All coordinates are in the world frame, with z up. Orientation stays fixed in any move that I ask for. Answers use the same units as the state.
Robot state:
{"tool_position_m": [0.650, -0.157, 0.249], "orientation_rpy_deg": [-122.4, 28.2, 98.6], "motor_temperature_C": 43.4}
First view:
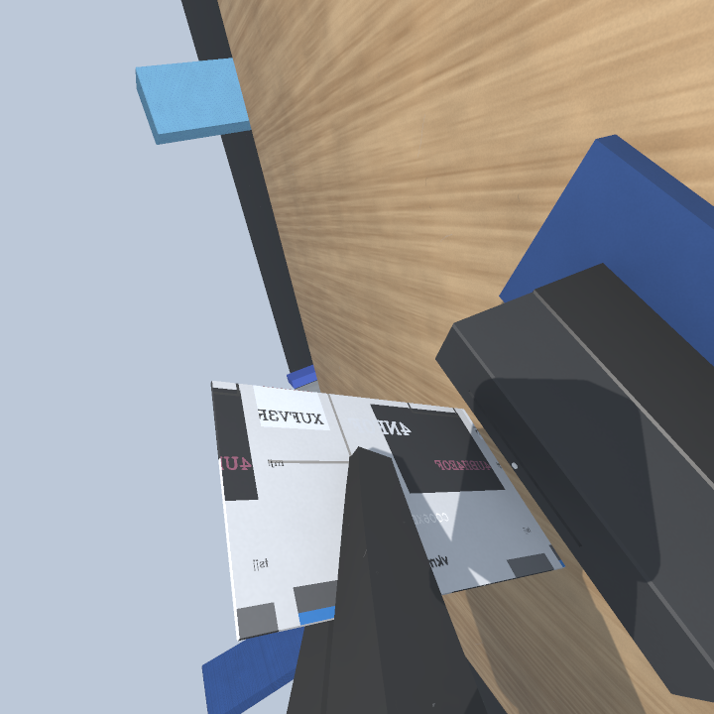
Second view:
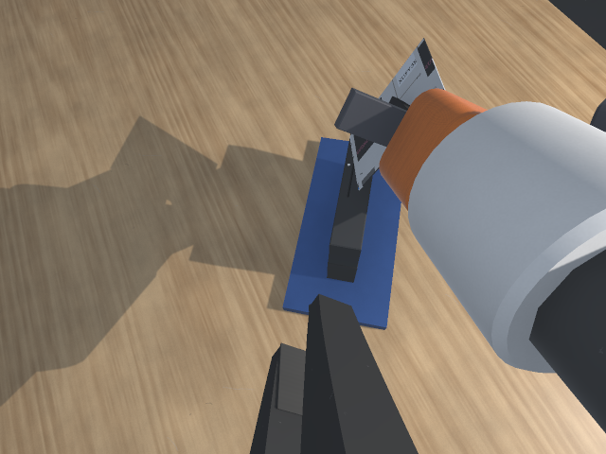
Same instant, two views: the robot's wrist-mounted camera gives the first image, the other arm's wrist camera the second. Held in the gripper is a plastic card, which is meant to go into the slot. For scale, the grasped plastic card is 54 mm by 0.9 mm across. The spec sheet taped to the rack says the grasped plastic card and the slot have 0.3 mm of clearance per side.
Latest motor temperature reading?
43.4 C

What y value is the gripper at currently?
-0.157

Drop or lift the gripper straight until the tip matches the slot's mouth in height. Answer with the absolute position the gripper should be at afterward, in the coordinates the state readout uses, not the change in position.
[0.650, -0.157, 0.242]
